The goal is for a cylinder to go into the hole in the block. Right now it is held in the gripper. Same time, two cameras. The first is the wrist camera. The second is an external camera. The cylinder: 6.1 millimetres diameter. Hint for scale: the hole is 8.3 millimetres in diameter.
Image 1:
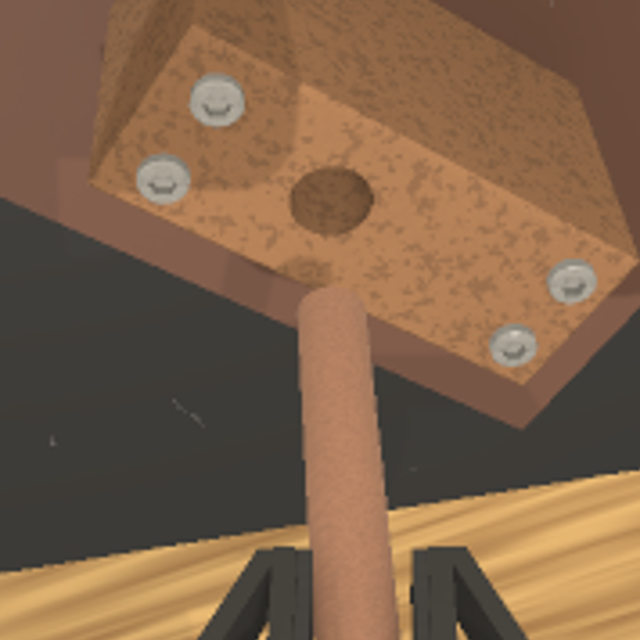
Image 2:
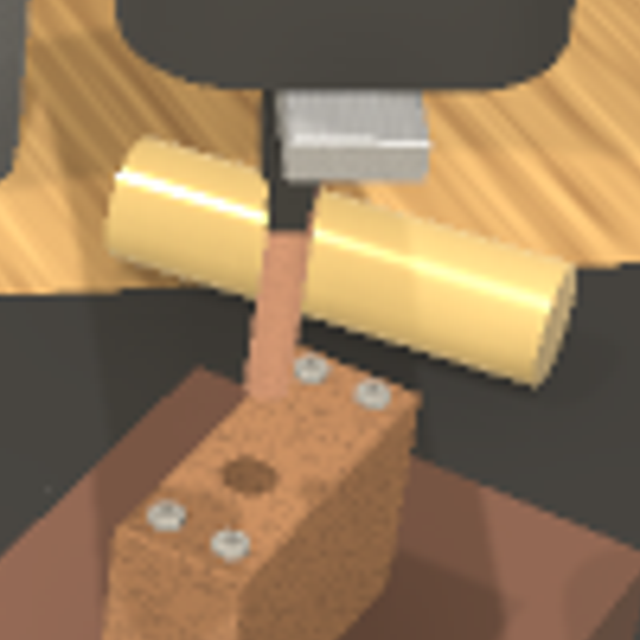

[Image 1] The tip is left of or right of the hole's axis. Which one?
left

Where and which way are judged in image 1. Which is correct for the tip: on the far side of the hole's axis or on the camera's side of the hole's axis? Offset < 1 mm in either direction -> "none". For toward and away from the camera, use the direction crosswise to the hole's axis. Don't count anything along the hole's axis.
none

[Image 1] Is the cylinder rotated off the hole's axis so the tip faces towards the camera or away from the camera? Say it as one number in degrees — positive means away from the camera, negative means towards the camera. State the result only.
-0.5
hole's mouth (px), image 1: (331, 201)
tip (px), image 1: (331, 312)
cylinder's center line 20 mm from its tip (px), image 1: (344, 476)
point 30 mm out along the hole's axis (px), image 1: (352, 412)
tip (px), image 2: (266, 387)
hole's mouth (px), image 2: (249, 476)
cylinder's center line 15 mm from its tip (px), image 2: (279, 299)
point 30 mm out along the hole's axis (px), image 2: (272, 303)
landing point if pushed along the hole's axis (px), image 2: (253, 480)
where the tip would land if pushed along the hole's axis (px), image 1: (321, 206)
